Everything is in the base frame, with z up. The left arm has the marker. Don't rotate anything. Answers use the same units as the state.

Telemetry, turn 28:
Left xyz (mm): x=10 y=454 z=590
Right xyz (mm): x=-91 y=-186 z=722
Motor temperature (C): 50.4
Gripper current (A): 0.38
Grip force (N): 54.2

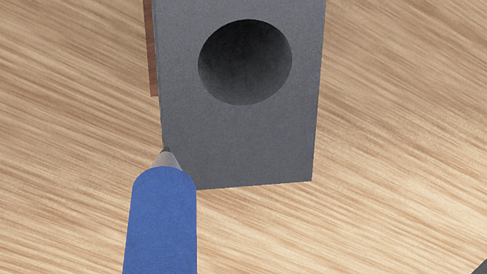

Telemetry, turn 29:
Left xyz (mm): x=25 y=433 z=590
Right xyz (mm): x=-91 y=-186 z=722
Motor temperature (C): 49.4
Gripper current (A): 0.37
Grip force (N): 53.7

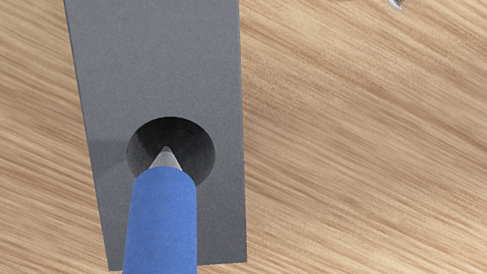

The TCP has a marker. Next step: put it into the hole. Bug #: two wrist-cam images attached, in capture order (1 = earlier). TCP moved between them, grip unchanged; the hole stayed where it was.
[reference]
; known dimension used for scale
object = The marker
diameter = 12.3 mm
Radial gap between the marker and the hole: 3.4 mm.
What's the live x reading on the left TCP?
25 mm

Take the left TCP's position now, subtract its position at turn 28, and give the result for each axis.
x=15 y=-21 z=0

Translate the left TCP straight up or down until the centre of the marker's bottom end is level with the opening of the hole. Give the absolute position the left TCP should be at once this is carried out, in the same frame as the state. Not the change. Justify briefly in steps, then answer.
Now at x=25 y=433 z=590
Move by x=0 y=0 z=-3
x: 25 + 0 = 25
y: 433 + 0 = 433
z: 590 - 3 = 587
=> x=25 y=433 z=587
